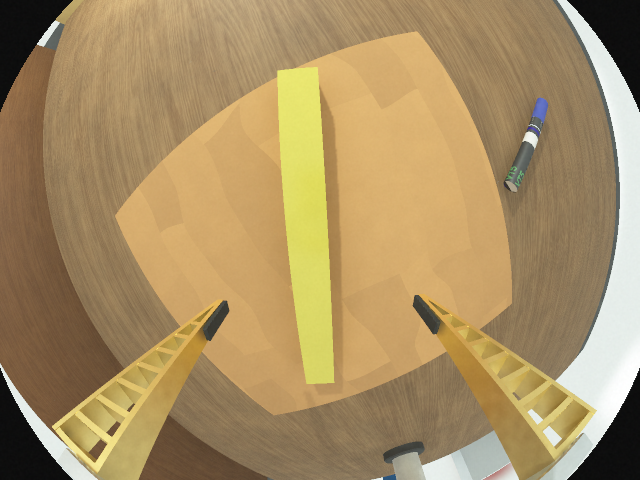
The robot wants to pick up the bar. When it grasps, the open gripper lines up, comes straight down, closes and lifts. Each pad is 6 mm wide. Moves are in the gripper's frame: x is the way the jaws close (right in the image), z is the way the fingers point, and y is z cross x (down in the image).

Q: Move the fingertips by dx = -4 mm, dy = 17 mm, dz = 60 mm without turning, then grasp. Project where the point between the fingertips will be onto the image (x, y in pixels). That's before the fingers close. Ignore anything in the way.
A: (315, 283)

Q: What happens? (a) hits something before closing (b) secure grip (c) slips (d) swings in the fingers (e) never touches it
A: b
